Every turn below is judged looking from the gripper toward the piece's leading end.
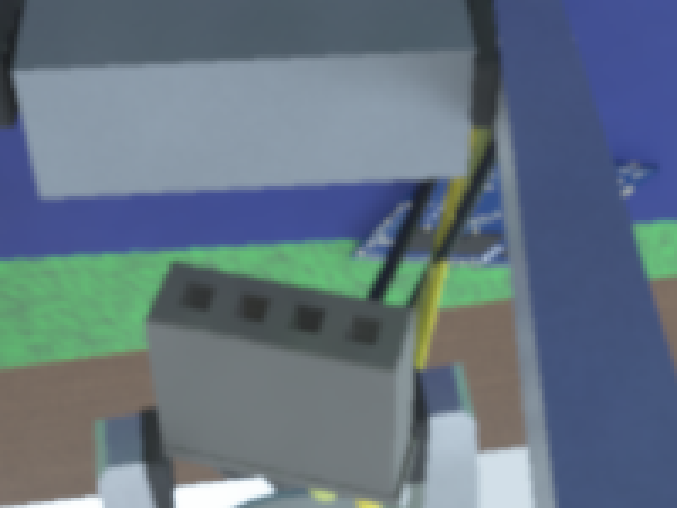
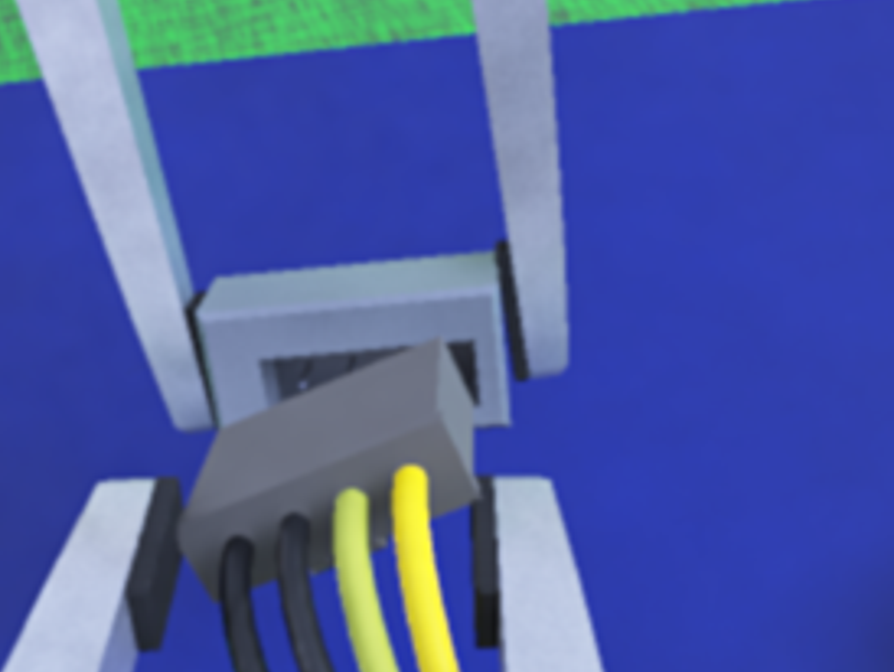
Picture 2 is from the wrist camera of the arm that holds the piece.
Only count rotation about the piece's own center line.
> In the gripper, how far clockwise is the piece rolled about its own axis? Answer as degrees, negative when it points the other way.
-24
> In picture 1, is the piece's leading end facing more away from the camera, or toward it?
Toward
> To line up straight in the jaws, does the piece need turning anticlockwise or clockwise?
Clockwise
